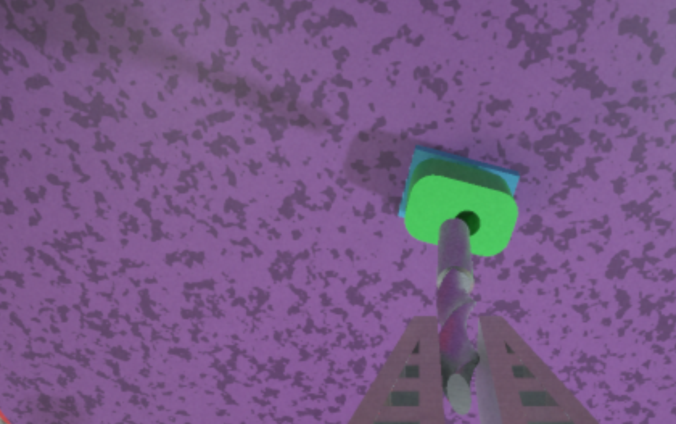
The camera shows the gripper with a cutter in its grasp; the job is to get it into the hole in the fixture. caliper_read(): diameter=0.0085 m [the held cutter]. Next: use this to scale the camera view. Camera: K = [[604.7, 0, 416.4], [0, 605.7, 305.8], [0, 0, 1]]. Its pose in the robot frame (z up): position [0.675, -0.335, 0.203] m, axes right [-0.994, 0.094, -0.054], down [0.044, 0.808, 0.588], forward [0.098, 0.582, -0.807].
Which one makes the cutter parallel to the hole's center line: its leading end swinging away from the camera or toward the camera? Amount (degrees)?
0°
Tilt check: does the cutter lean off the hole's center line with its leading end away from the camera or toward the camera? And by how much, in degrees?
0°
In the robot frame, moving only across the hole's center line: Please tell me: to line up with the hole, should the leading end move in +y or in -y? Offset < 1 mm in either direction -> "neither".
+y
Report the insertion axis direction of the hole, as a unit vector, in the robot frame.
[0.05, 0.15, -0.99]
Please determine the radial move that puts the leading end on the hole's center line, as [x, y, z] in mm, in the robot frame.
[-4.9, 8.0, 0.9]
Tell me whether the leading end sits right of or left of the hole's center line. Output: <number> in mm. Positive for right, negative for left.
-4.2
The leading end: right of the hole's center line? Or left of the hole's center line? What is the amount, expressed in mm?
left, 4.2 mm
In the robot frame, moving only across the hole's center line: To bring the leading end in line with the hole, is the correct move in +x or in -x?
-x
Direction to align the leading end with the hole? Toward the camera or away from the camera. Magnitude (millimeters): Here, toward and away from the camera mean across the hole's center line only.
away, 8.4 mm
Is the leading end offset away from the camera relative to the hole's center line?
no
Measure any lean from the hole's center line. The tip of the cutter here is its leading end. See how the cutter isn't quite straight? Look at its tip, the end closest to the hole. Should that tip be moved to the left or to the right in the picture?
Left
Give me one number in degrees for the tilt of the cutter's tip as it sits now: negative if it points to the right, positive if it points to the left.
-2°
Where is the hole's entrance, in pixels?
[466, 223]
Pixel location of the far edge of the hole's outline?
[468, 236]
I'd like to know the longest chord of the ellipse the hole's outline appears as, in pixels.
28 px
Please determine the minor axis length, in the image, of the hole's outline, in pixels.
26 px
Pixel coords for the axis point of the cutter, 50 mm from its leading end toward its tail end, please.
[456, 316]
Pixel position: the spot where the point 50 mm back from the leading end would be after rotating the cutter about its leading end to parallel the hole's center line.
[463, 317]
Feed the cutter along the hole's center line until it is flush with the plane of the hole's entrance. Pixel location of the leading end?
[450, 200]
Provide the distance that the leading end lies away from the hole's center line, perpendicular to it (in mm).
9.4 mm
